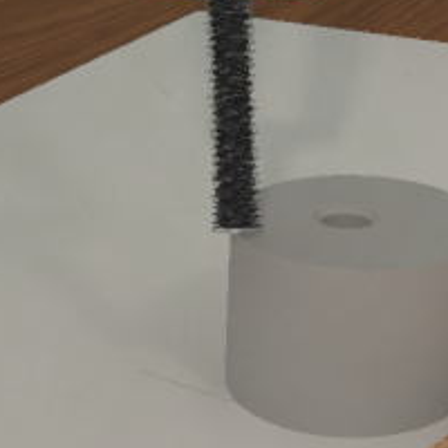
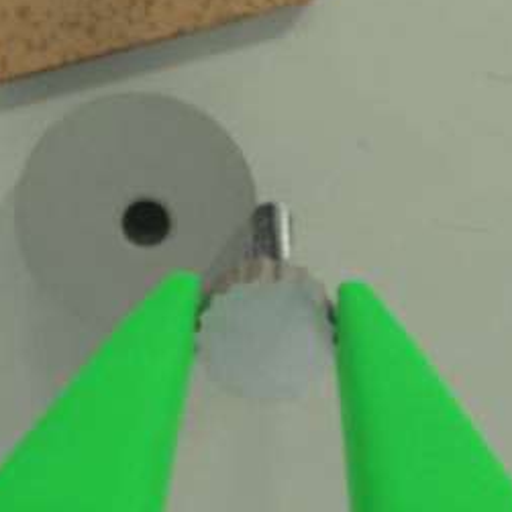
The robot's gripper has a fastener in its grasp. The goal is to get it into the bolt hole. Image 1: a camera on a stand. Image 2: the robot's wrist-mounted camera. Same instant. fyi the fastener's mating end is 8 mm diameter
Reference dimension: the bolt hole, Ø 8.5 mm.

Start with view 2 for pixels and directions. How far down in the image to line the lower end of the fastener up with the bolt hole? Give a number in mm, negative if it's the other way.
0.4
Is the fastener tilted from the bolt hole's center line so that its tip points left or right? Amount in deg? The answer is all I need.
right, 6.0°
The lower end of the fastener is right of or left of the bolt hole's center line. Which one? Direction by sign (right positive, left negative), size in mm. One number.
21.6
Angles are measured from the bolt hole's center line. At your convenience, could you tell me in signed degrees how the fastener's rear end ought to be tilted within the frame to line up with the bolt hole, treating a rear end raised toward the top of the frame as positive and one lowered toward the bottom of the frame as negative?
+16.2°
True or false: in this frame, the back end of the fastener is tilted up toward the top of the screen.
False
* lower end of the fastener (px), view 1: (236, 230)
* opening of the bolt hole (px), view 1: (346, 216)
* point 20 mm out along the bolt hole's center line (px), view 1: (353, 101)
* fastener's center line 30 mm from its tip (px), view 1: (230, 37)
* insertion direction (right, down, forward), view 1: [-0.09, 0.97, 0.23]
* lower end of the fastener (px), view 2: (271, 222)
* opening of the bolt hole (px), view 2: (145, 224)
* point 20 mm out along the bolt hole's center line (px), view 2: (142, 236)
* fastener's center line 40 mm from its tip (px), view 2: (266, 328)
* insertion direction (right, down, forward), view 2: [-0.05, -0.07, 1.00]
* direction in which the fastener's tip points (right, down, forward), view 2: [0.06, -0.35, 0.94]
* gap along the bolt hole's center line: 2.4 mm
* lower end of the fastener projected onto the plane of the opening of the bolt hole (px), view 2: (269, 221)
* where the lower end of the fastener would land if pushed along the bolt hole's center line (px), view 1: (236, 244)
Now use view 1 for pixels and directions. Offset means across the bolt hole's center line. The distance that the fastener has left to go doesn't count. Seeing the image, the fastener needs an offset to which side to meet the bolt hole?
The right
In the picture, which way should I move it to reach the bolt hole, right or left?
right
